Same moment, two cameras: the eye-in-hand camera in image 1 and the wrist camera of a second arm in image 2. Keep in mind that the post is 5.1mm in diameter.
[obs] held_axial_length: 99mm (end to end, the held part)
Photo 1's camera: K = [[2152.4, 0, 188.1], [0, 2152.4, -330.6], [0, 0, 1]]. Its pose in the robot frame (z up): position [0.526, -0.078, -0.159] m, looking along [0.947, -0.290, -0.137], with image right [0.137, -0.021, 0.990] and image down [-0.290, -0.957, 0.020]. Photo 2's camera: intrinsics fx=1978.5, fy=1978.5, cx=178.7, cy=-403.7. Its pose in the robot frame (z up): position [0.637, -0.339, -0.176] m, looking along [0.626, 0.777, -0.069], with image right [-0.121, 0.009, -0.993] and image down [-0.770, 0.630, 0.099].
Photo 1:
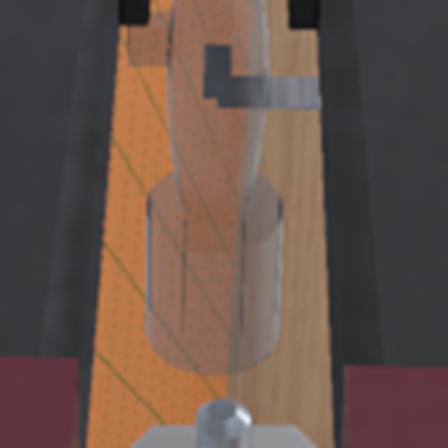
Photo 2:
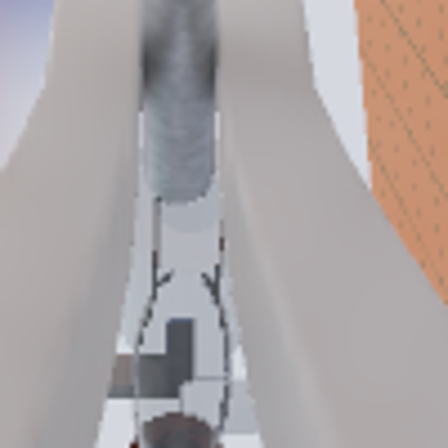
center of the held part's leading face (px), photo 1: [212, 328]
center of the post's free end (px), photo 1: [222, 409]
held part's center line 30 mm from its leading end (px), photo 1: [217, 62]
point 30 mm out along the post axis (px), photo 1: [219, 142]
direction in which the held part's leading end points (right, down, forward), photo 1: [-0.01, 0.89, 0.45]
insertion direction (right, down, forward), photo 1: [0.01, 0.91, 0.42]
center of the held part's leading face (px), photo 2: [190, 201]
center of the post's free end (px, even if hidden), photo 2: [179, 181]
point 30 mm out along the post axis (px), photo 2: [179, 371]
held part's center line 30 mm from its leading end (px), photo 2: [180, 392]
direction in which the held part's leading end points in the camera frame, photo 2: [0.03, -0.75, -0.66]
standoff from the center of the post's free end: 7 mm
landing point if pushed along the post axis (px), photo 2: [191, 150]
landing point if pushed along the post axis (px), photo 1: [212, 389]
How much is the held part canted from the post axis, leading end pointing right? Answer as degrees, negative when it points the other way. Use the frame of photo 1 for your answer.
-1
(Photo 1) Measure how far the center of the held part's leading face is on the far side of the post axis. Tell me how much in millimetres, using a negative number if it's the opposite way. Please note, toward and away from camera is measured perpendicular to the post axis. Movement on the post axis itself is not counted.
3
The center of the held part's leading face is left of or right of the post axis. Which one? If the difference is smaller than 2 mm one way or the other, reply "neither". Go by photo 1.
neither
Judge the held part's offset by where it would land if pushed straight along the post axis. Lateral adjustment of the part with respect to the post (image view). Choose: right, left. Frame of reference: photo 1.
Right
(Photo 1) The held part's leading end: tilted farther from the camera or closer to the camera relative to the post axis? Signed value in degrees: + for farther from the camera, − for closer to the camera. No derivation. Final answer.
2
